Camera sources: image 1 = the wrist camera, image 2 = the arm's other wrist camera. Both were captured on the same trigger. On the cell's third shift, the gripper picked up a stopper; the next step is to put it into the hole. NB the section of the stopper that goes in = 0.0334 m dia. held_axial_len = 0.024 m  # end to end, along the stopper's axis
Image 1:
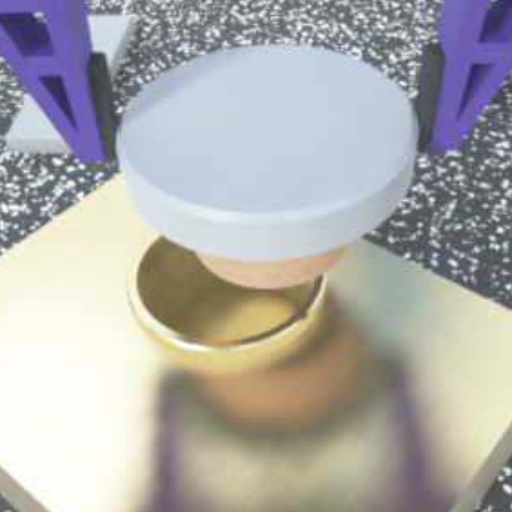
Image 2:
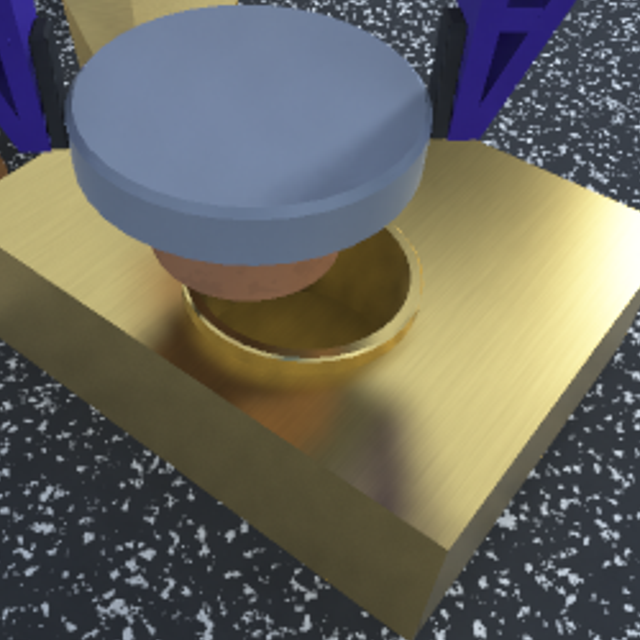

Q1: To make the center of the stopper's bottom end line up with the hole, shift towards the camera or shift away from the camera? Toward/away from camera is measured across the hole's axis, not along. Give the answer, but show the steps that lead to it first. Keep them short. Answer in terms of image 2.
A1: Image 2: lower end at (245, 231), hole at (301, 267)
Image 1: lower end at (271, 231), hole at (225, 270)
Let g be the gap along the axis, d the offset away from image 2's camera, and s the offset to the right in image 2
s ≈ -8.8 mm
In image 2 it looks 4.5 mm out along the axis: 0.72 g + 0.7 d + 0.03 s = 4.5
In image 1 it looks 6.1 mm out along the axis: 0.7 g - 0.7 d + 0.13 s = 6.1
Solving: g = 8.5 mm, d = -1.9 mm
Answer: Away
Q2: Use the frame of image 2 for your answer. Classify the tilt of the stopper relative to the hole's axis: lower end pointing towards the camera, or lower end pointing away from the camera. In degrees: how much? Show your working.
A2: If it were straight, the stopper would be seen about 48° from end-on
It's seen about 48° from end-on
Its tail end leans 48 - 48 = 0°
Answer: 0°
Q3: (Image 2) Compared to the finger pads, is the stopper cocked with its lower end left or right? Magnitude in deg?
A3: Left, 2°
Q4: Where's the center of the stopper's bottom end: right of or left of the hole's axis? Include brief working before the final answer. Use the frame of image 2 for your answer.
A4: Lower end at (245, 231), hole at (301, 267)
Gap along the axis ≈ 8.4 mm
Pushed straight in, it lands at (245, 272)
Its miss has a component of 56.4 px left
Scale that way ≈ 6.44 px/mm
Offset = 56.4 / 6.44 = 8.8 mm
Answer: Left
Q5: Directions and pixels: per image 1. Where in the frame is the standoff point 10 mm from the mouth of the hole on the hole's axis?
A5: (220, 231)
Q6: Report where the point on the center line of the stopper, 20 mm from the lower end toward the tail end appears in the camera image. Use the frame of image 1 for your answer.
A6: (266, 137)
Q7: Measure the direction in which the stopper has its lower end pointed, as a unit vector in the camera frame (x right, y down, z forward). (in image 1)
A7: [0.05, 0.67, 0.74]
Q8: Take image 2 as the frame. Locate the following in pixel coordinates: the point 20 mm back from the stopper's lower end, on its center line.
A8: (248, 116)
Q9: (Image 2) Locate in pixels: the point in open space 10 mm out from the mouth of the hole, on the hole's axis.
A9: (306, 218)
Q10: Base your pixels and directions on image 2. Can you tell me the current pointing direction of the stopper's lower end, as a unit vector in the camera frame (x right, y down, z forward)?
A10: [-0.01, 0.67, 0.75]
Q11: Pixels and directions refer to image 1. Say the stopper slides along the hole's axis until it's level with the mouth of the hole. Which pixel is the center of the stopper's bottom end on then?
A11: (272, 264)
